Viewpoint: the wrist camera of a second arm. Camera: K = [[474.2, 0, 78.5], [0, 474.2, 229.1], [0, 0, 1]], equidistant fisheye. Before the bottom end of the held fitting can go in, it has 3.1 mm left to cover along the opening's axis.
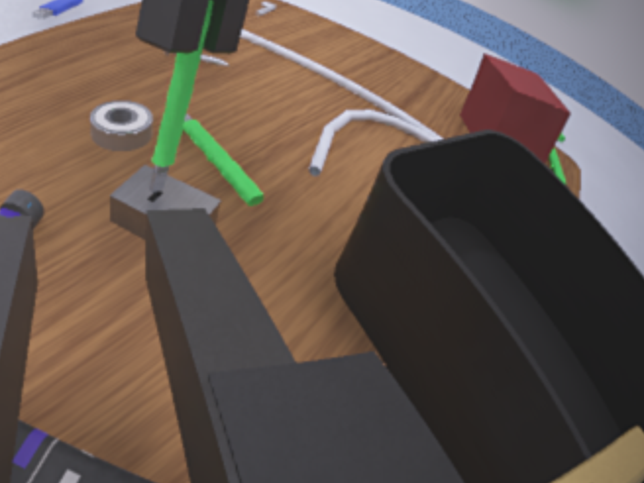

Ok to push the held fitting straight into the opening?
No. Swing the held fitting's top 8.8° left and 12.1° closer to the camera, pivoting on its tip. Twist it 14.9° counterclockwise, as seen from its top. Then guide it straight in.

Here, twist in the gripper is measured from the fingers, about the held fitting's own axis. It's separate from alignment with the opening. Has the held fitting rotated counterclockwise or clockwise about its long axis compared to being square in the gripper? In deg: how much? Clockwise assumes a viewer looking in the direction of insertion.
Can't tell exactly from this view: probably between 12.0° clockwise and 31.0° counterclockwise. A closer look or another angle would help.

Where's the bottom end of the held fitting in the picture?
(155, 189)

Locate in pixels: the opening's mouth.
(155, 195)

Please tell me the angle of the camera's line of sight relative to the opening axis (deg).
48.3°

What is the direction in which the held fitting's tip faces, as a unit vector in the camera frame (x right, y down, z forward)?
[-0.14, 0.81, 0.58]

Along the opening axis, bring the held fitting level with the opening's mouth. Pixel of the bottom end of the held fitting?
(155, 195)

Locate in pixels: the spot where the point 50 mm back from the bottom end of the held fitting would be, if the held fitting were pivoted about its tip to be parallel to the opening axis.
(163, 70)
